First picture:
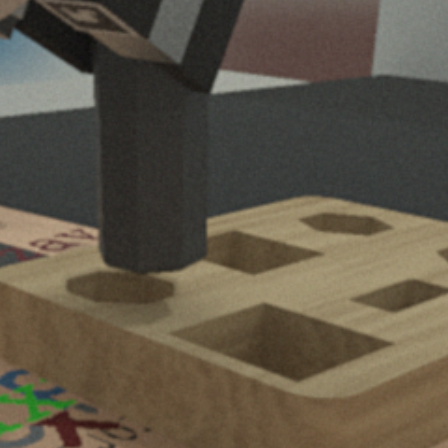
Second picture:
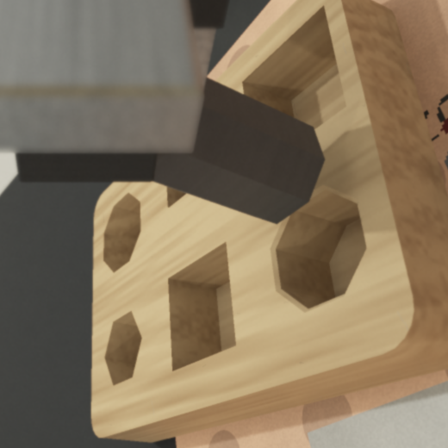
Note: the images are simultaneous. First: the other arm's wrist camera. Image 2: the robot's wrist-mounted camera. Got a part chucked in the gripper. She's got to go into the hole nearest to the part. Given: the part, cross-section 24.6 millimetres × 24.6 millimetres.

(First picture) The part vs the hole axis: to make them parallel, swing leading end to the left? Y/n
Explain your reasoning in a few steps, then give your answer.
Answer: Leading end at (151, 257)
30 mm back along its center line: (150, 136)
If it were straight, that would be at (158, 134)
The difference has a component of 8.1 px to the left
At about 4.34 px/mm, that's 8.1 / 4.34 = 1.9 mm
Its back end leans asin(1.9 / 30) = 4° that way, so its leading end points to the right
Answer: Yes

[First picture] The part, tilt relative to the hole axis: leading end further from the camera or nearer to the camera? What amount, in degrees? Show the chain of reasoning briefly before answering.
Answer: If it were straight, the part would be seen about 74° from end-on
It's seen about 70° from end-on
Its back end leans 74 - 70 = 4° nearer to the camera, so its leading end points further from the camera
Answer: Further, 4°

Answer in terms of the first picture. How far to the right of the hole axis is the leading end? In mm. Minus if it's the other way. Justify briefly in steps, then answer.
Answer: Leading end at (151, 257), hole at (120, 284)
Gap along the axis ≈ 12.0 mm
Pushed straight in, it lands at (149, 303)
Its miss has a component of 29.7 px to the right
Scale that way ≈ 3.99 px/mm
Offset = 29.7 / 3.99 = 7.4 mm
Answer: 7.4

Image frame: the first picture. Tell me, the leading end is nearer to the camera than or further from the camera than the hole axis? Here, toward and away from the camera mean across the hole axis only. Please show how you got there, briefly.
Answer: The first picture: leading end at (151, 257), hole at (120, 284)
The second picture: leading end at (284, 174), hole at (314, 247)
Let g be the gap along the axis, d the offset away from the first picture's camera, and s the offset to the right in the first picture
s ≈ 7.4 mm
In the first picture it looks 6.9 mm out along the axis: 0.95 g + 0.31 d = 6.9
In the second picture it looks -15.6 mm across the axis (down is positive): 0.98 d - 0.22 s = -15.6
Solving: g = 11.9 mm, d = -14.3 mm
Answer: Nearer
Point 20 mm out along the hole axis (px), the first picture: (123, 209)
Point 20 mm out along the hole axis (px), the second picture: (250, 230)
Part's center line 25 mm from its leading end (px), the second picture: (206, 142)
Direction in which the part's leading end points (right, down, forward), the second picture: [0.86, 0.24, 0.45]
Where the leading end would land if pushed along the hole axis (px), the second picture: (320, 186)
